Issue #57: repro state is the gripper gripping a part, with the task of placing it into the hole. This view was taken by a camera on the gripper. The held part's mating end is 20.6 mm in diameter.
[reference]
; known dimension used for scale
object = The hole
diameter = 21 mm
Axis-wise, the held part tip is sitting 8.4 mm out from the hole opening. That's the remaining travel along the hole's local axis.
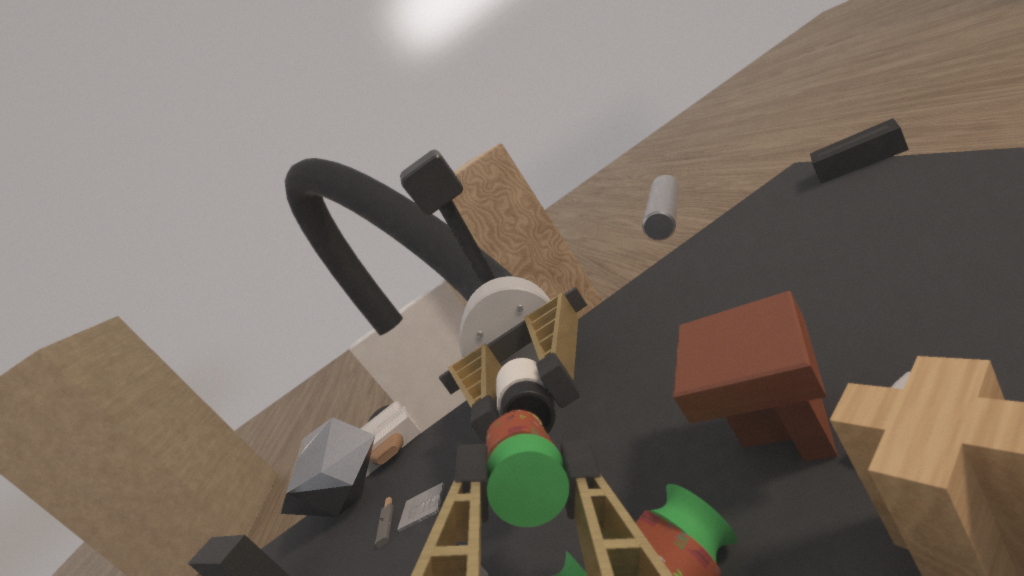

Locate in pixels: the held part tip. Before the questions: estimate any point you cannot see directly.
[520, 431]

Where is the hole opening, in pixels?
[528, 417]

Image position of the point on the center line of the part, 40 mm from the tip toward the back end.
[527, 484]

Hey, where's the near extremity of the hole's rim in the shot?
[524, 395]

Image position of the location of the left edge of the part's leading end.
[498, 435]

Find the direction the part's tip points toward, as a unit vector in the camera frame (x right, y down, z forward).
[-0.05, -0.16, 0.99]

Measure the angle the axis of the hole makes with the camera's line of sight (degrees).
25 degrees

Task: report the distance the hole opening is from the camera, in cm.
22.2 cm

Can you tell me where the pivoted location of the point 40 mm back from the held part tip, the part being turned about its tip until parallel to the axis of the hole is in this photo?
[527, 484]

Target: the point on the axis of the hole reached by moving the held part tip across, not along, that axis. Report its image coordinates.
[529, 425]

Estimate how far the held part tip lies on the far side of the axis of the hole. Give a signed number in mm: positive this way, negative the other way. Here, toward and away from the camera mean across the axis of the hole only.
2.0

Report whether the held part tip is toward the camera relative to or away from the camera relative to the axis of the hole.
Away
